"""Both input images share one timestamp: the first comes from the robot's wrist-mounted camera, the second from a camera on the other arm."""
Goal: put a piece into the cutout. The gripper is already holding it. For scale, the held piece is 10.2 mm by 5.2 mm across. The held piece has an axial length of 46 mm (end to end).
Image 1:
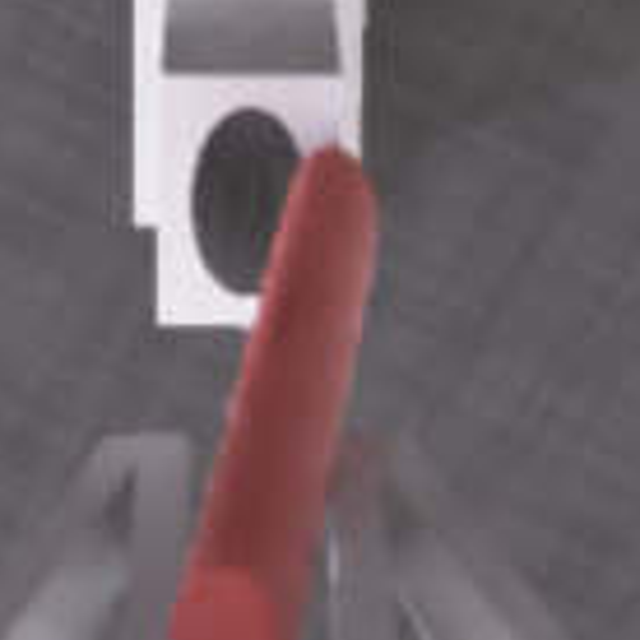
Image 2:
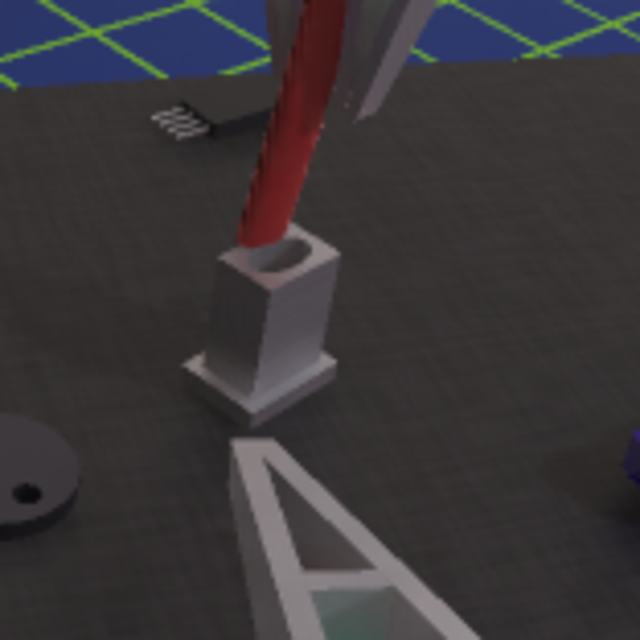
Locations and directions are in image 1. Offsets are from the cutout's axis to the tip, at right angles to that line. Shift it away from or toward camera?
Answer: Toward
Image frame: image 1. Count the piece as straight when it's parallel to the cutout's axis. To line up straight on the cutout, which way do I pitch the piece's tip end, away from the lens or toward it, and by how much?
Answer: Away from the lens, 2°
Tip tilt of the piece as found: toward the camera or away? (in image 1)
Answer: As found, the tip is tilted 2° toward the camera.
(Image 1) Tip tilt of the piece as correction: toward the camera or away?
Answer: As correction, the tip should be tilted 2° away from the camera.
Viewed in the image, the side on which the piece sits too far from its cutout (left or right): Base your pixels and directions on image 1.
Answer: Right
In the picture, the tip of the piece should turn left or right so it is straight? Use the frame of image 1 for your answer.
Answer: left
